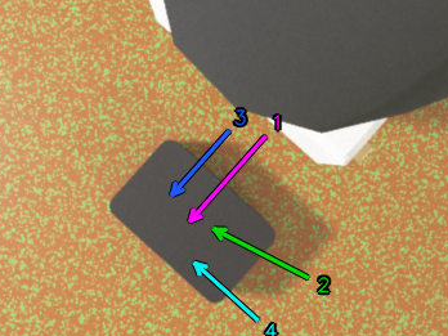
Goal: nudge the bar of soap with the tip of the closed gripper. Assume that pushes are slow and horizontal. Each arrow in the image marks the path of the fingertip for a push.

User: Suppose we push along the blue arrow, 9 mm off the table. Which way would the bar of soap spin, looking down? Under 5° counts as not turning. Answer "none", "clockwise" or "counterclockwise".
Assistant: counterclockwise
